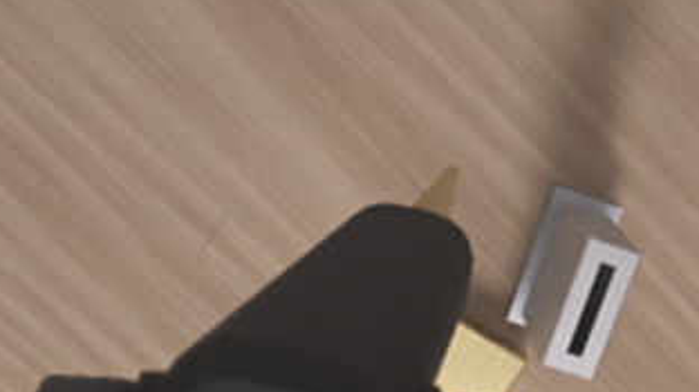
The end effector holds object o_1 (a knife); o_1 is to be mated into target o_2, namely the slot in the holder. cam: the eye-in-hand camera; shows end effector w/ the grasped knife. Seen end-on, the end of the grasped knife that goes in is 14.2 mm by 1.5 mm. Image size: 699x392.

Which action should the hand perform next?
Swing the knife's back end 7 degrees to the right and 2 degrees toward the bottom of the picture, pivoting on its tip. Twist it 6 degrees clockwise, as seen from its back end. Shift the knife 22.3 mm to the right and 16.3 mm toward the bottom of the picture. Then slide it straight in.
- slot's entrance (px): (591,310)
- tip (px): (449,209)
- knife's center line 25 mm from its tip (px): (431,233)
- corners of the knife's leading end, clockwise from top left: (454,171), (459,172), (443,246), (439,245)
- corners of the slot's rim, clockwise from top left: (600,261), (617,267), (581,358), (565,353)
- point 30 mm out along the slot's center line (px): (623,365)
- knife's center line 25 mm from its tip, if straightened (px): (456,242)
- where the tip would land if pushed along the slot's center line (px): (448,207)
